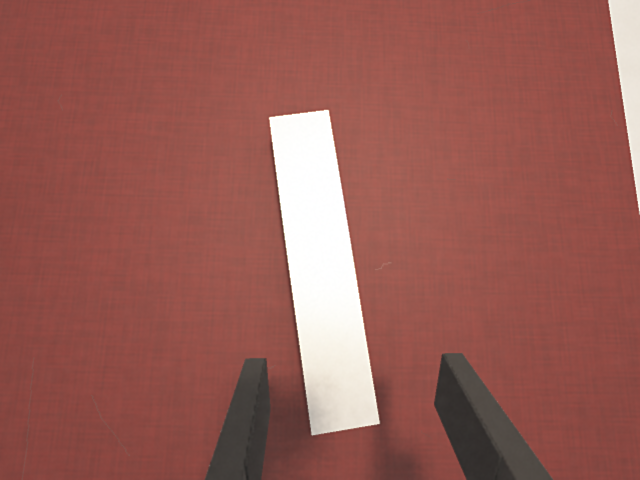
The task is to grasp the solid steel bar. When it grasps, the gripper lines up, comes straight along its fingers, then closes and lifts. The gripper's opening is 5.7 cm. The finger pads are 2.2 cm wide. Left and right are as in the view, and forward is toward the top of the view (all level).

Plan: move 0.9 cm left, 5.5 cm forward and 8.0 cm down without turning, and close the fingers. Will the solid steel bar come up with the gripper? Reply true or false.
true
